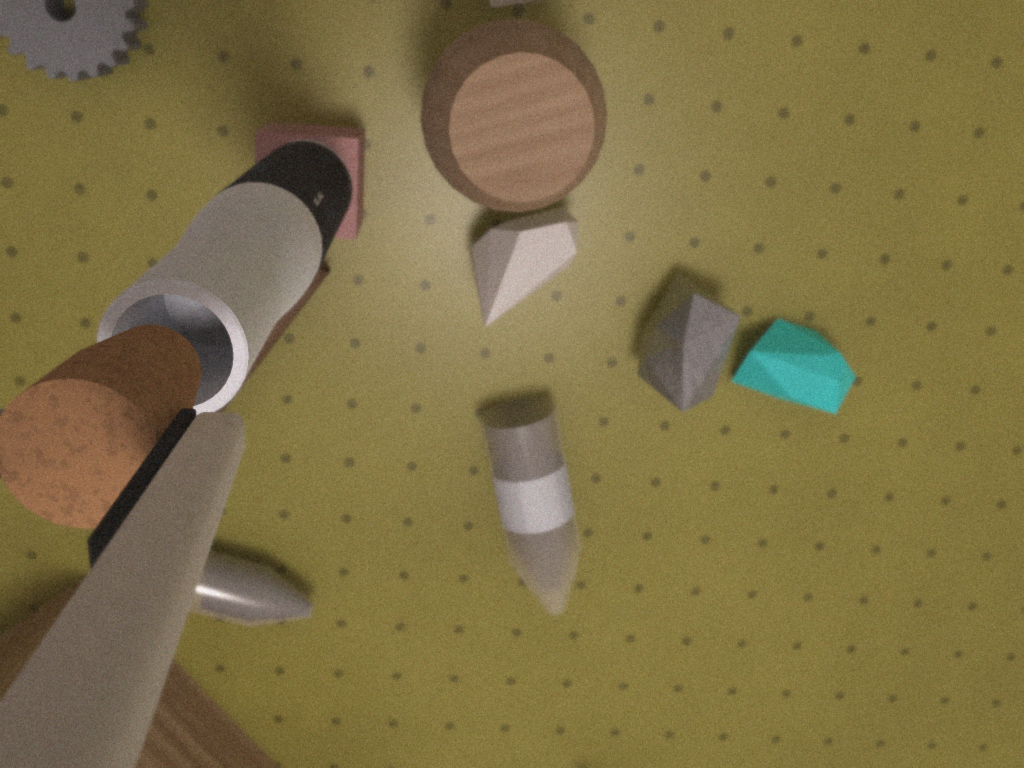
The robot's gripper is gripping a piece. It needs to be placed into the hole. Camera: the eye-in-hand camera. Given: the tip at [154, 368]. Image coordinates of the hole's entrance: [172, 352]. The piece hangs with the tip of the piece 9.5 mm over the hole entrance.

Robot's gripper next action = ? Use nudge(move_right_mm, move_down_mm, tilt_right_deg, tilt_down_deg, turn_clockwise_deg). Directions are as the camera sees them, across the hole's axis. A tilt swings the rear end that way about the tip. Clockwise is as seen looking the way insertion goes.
nudge(-0.1, 0.8, 0, 1, 0)
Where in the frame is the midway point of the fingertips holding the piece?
[106, 427]
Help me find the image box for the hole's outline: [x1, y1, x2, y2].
[110, 294, 233, 408]
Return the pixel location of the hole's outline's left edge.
[111, 353]
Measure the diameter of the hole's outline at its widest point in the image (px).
125 px
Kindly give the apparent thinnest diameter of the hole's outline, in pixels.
111 px
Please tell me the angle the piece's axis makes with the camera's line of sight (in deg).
24°
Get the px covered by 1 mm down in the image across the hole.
6.8
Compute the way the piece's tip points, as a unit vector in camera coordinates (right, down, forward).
[-0.06, -0.33, 0.94]
